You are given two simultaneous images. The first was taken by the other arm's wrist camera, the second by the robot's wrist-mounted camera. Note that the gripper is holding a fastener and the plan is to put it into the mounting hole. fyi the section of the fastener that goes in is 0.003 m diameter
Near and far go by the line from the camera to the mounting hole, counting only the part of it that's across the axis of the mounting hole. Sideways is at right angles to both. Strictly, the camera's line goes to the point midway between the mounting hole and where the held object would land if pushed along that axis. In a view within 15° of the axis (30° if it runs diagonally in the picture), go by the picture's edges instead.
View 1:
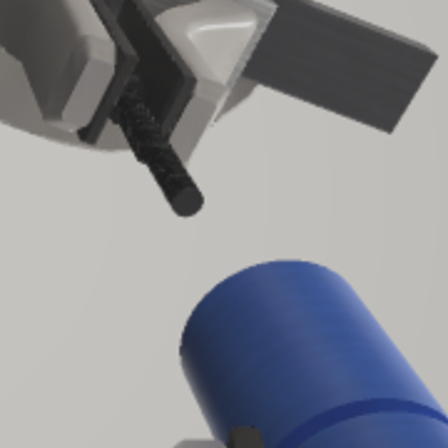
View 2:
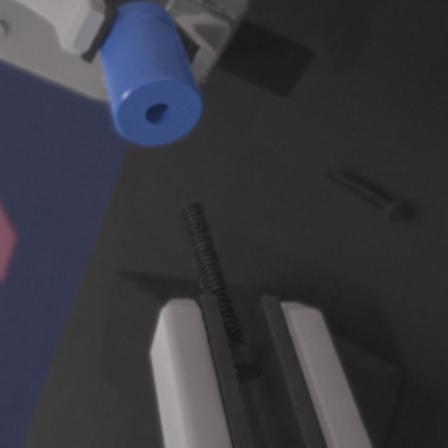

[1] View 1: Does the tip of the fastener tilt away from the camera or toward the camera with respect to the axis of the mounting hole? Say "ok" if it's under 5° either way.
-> ok
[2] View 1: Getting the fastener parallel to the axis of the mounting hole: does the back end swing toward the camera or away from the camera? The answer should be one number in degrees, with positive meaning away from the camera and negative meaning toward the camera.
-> 0
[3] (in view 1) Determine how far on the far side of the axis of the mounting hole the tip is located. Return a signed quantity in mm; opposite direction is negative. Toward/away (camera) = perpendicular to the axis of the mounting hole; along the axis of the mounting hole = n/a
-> -0.5
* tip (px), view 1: x=188, y=203
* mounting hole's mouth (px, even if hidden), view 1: x=270, y=337
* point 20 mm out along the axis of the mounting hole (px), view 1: x=193, y=210
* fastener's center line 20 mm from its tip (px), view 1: x=133, y=112
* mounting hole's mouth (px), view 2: x=158, y=114
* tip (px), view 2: x=190, y=208
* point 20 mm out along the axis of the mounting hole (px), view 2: x=185, y=206
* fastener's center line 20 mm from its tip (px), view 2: x=228, y=336
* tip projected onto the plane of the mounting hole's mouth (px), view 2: x=162, y=112
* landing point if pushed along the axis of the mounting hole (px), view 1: x=265, y=333
